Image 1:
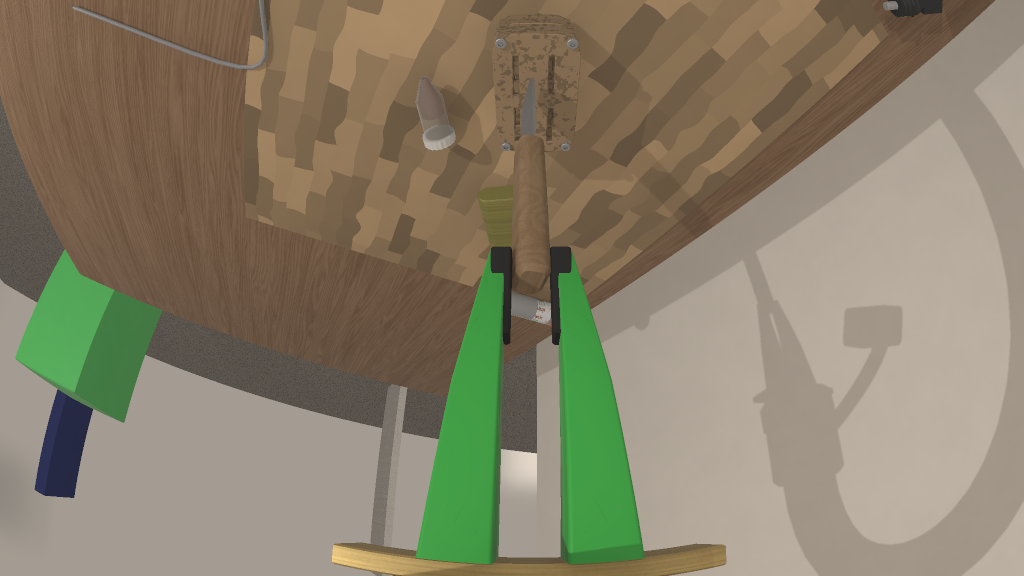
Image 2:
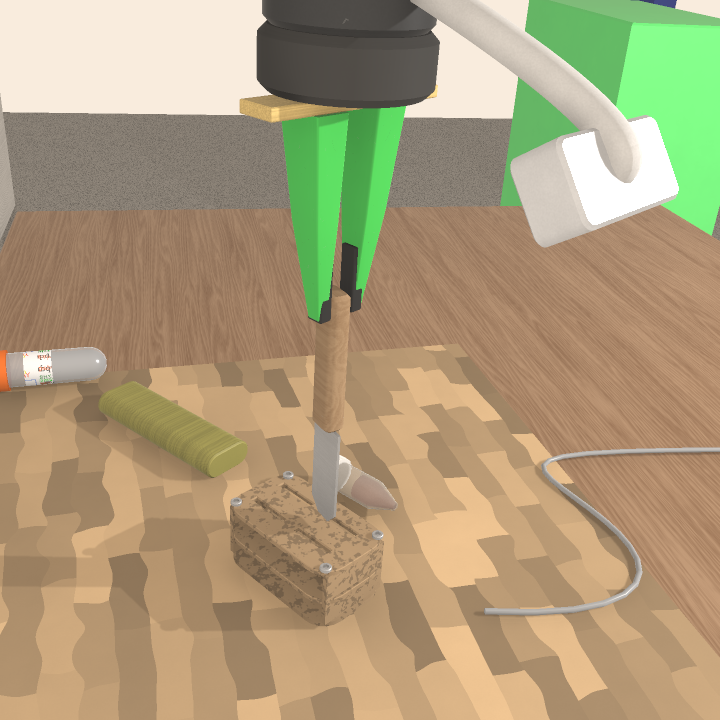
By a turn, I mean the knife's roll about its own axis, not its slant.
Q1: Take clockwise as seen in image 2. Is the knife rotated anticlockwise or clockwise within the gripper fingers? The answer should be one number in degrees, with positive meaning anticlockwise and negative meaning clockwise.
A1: -14
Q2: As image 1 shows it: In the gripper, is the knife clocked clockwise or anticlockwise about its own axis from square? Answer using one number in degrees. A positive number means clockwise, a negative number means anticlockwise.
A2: +14
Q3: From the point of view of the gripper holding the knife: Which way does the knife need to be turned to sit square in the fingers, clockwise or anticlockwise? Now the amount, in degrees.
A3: 14° anticlockwise
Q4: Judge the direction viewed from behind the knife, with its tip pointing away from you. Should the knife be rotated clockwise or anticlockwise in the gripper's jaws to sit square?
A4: anticlockwise
